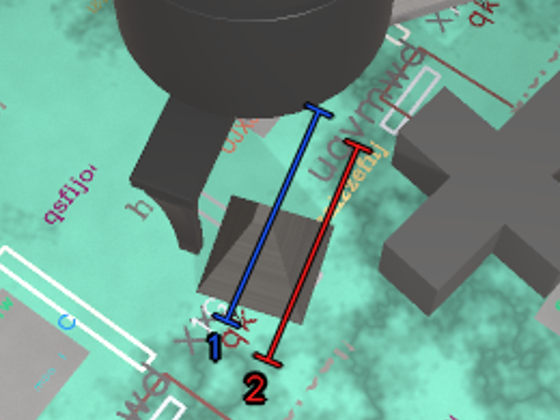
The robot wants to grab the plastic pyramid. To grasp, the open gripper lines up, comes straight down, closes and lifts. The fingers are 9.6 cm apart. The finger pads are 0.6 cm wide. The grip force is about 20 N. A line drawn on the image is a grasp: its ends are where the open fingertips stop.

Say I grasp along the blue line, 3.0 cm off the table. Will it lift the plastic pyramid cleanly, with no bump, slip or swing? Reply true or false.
true
